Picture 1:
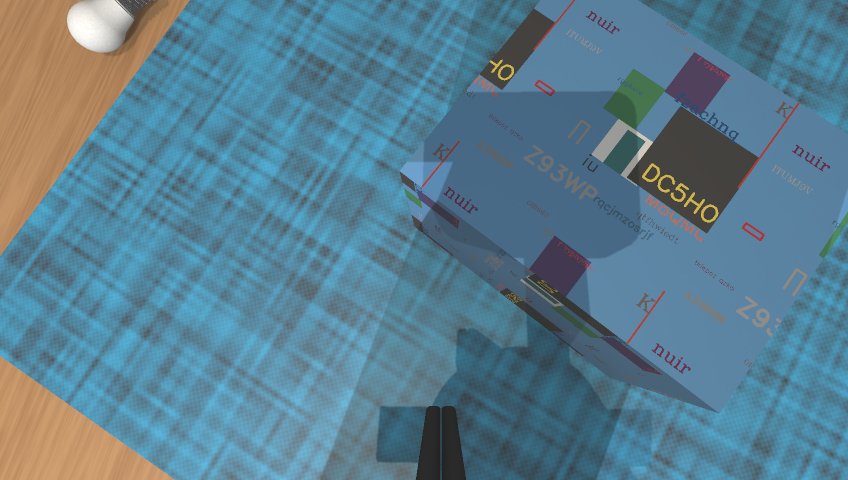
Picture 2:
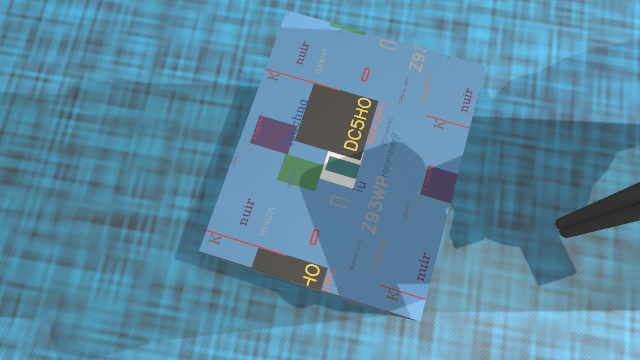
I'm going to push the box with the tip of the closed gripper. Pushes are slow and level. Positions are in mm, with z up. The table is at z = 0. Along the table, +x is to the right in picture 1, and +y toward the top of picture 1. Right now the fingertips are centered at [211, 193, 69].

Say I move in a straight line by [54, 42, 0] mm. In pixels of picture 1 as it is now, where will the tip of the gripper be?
[628, 270]

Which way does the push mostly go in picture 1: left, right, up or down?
right

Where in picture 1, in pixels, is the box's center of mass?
[594, 201]

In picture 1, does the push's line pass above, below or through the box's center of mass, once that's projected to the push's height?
Below it

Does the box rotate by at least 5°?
Yes

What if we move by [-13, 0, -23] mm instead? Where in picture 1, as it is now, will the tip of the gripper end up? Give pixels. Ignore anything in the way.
[399, 408]

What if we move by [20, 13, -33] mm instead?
[497, 365]
